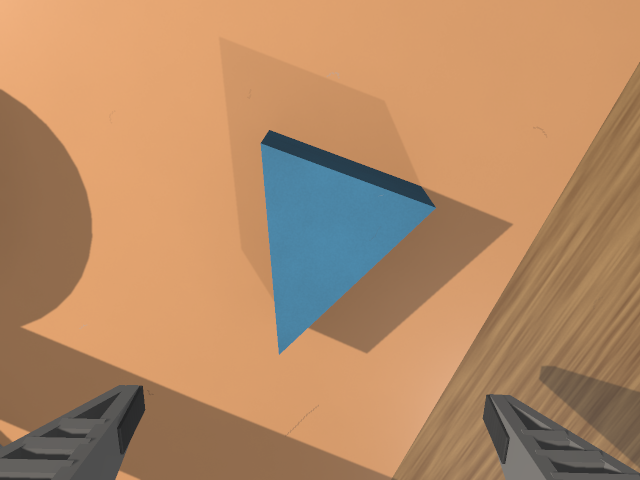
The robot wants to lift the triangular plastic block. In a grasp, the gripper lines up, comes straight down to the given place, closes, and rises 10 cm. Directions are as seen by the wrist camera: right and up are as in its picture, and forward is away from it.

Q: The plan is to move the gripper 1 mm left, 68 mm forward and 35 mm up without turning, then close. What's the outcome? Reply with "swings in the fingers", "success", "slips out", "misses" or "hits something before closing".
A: misses

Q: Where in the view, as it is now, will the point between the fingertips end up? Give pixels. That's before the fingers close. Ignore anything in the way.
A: [314, 244]

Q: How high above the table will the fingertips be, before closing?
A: 35 mm
